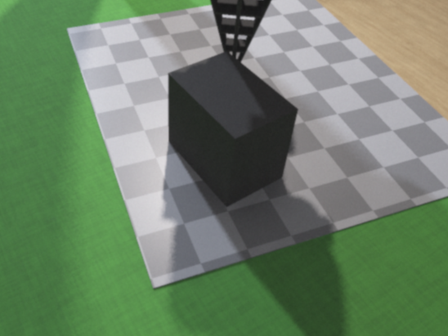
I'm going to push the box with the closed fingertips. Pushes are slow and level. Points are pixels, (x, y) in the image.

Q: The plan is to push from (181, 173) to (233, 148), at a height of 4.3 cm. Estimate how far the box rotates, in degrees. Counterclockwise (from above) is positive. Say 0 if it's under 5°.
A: 22
